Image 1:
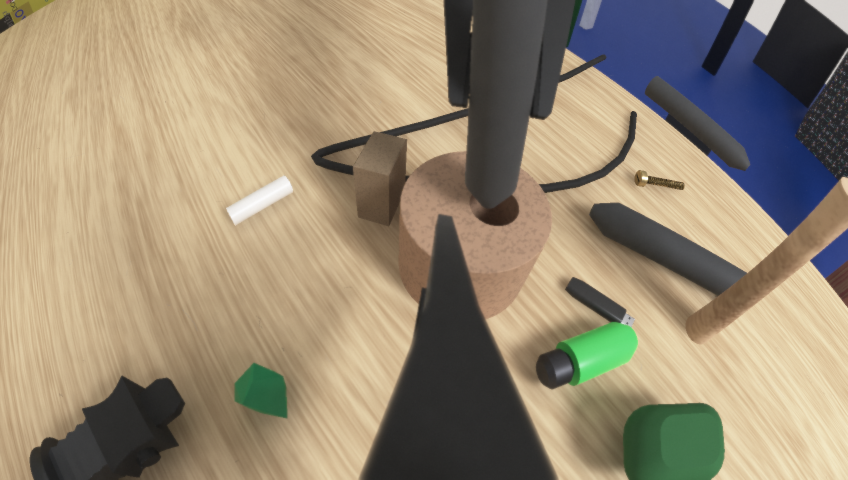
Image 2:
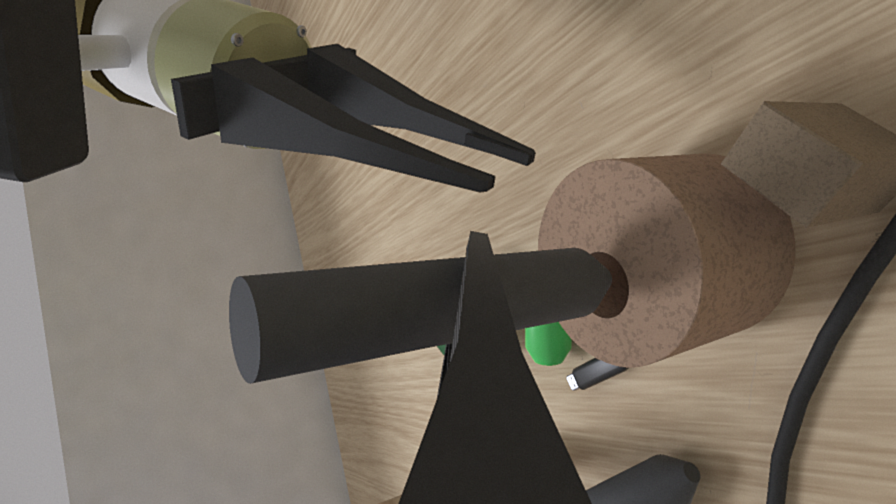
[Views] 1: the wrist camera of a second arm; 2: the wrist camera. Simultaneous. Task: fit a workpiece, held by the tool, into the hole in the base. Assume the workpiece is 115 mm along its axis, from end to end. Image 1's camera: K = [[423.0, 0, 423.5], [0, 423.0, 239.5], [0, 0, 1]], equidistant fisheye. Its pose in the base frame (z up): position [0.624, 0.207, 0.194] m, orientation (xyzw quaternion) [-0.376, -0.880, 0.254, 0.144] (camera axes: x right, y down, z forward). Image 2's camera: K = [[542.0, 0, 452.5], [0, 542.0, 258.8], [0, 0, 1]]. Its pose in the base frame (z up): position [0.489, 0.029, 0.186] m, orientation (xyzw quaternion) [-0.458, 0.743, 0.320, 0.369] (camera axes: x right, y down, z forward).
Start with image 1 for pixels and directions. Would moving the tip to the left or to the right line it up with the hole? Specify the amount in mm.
right, 3.1 mm
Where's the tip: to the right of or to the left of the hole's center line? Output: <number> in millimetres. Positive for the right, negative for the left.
-3.1
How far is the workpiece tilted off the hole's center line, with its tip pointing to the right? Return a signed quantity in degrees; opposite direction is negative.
6
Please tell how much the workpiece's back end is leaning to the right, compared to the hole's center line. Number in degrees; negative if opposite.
-6
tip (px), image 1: (488, 201)
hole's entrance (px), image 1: (494, 205)
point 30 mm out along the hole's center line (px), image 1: (509, 158)
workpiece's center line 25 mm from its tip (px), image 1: (493, 160)
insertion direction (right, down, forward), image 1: [-0.06, 0.56, 0.83]
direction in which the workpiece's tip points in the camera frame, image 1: [0.03, 0.59, 0.81]
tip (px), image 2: (602, 278)
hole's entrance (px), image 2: (601, 285)
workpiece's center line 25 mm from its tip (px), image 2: (549, 286)
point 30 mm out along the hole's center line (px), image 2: (533, 301)
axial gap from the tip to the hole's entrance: 1.5 mm
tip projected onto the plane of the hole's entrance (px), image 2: (605, 277)
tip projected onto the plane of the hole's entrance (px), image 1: (487, 204)
